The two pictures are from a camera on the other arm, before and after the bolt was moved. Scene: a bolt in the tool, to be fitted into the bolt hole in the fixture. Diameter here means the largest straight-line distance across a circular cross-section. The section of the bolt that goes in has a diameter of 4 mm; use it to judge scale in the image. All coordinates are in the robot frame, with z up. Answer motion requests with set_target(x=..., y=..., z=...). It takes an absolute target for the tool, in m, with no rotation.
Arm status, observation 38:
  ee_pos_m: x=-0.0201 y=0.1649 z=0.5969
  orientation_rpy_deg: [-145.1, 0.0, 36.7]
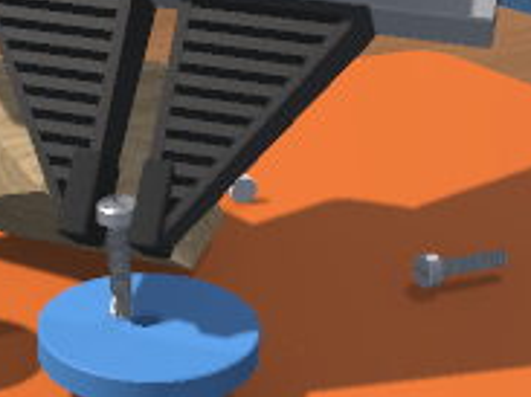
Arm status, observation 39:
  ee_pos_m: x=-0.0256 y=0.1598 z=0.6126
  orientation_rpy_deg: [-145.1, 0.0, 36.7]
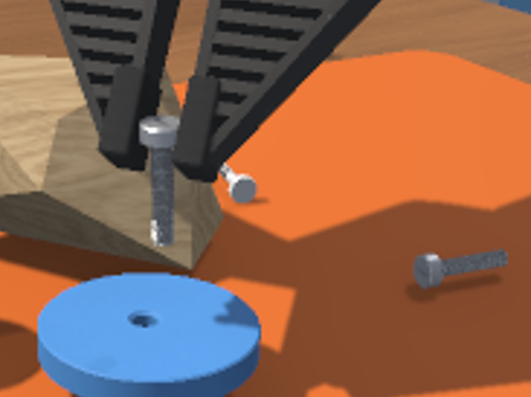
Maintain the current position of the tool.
set_target(x=-0.0256, y=0.1598, z=0.6126)
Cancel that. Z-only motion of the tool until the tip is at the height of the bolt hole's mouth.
set_target(x=-0.0256, y=0.1598, z=0.5966)
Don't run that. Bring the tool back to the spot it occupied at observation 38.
set_target(x=-0.0201, y=0.1649, z=0.5969)
